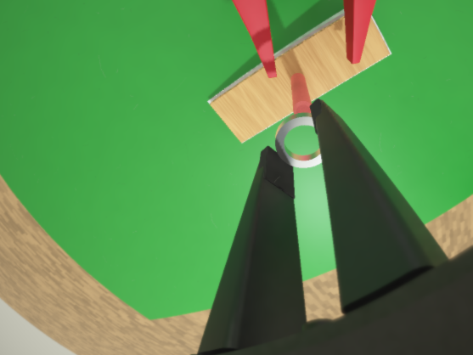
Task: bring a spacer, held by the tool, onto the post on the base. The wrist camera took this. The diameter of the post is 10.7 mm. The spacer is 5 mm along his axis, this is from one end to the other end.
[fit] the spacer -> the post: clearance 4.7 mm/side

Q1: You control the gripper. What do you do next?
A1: Move the spacer 8.2 mm toward the camera. Then push it straight on.
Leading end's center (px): (303, 138)
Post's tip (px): (303, 111)
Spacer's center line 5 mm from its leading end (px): (304, 143)
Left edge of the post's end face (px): (296, 112)
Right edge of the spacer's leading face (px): (331, 134)
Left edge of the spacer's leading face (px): (275, 142)
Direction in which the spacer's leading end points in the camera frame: [0.01, -0.43, 0.90]
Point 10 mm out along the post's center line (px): (304, 119)
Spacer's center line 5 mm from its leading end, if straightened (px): (304, 143)
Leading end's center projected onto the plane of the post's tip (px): (302, 125)
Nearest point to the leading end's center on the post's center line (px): (305, 123)
